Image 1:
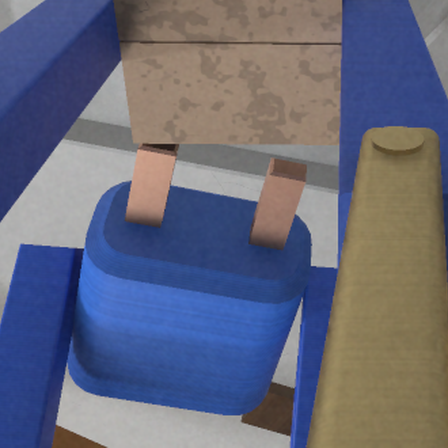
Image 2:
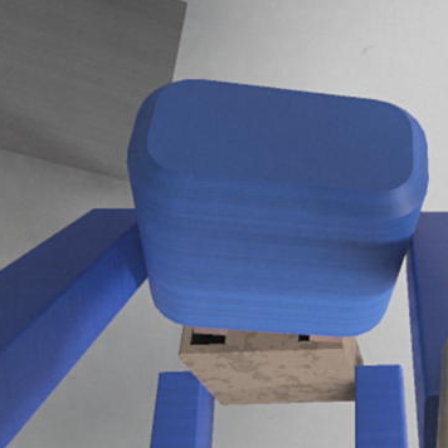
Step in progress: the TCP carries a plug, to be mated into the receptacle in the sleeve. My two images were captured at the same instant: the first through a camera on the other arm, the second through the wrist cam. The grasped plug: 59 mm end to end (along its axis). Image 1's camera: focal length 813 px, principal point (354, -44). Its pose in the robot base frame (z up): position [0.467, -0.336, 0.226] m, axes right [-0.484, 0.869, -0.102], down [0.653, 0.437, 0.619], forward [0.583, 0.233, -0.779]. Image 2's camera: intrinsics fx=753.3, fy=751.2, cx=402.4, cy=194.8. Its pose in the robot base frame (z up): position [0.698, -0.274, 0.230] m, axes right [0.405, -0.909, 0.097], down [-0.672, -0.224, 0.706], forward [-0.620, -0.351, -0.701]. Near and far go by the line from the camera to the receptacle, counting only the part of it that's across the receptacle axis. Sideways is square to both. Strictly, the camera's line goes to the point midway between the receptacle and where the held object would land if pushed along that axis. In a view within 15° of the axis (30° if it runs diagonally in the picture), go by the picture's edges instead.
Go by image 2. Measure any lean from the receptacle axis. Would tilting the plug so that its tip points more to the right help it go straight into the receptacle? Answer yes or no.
yes
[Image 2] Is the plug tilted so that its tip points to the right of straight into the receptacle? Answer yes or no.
no
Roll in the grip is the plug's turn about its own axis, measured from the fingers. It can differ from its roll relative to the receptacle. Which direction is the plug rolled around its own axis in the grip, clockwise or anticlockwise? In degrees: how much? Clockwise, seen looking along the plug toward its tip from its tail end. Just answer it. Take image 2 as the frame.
0°
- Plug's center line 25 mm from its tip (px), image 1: (200, 251)
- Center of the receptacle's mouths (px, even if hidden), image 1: (240, 127)
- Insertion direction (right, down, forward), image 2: [0.07, 0.54, 0.84]
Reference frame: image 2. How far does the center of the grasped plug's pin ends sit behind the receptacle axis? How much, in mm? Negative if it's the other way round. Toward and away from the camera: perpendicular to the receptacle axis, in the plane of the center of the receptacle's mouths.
-2.8
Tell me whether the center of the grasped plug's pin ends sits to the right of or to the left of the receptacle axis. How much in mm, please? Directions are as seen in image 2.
1.4 mm right
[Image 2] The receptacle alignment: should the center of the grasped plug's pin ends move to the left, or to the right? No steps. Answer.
Left
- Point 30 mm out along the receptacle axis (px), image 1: (248, 256)
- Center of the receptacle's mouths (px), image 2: (262, 331)
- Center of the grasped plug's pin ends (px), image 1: (225, 155)
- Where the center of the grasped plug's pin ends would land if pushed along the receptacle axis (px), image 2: (274, 338)
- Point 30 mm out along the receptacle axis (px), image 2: (221, 262)
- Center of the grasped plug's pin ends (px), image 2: (269, 329)
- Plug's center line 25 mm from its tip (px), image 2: (275, 264)
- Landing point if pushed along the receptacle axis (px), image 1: (223, 133)
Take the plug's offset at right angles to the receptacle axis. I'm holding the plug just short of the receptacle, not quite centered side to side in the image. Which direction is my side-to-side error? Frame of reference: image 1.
Leftward.
